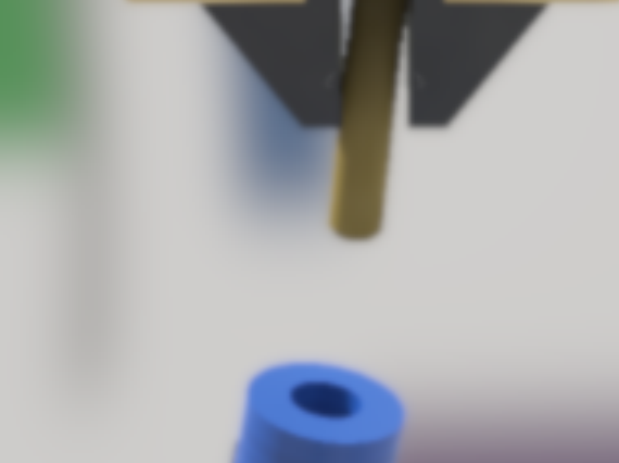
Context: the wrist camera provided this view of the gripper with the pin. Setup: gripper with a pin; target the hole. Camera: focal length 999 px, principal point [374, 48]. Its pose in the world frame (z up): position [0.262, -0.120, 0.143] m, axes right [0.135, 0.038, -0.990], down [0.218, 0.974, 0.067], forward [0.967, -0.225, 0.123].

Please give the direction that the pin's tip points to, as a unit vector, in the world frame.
[0.37, 0.91, 0.19]

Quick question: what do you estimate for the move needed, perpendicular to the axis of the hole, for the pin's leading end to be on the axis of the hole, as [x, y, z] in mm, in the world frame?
[-3.2, 1.2, -0.5]

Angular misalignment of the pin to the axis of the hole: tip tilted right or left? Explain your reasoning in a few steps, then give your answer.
Tip at [354, 234]
20 mm back along its center line: [370, 80]
If it were straight, that would be at [381, 80]
The difference has a component of 11.2 px left
At about 8.08 px/mm, that's 11.2 / 8.08 = 1.4 mm
Its tail end leans asin(1.4 / 20) = 4° that way, so its tip points right
Final answer: right

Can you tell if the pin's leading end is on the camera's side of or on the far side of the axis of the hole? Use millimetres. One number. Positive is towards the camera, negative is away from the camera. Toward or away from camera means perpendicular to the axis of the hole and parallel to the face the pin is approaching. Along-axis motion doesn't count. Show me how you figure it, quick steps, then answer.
Tip at [354, 234], hole at [326, 399]
Gap along the axis ≈ 20.6 mm
Pushed straight in, it lands at [327, 386]
Its miss has a component of 12.8 px away from the camera
Scale that way ≈ 3.69 px/mm
Offset = 12.8 / 3.69 = 3.5 mm
Final answer: -3.5

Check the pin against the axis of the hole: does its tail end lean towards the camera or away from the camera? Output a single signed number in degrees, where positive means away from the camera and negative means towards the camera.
-3

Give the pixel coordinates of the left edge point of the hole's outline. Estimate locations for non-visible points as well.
[289, 392]

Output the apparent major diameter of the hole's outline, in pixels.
74 px

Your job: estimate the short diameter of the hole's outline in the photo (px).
35 px

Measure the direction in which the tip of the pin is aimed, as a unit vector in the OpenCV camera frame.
[-0.10, 0.98, 0.18]
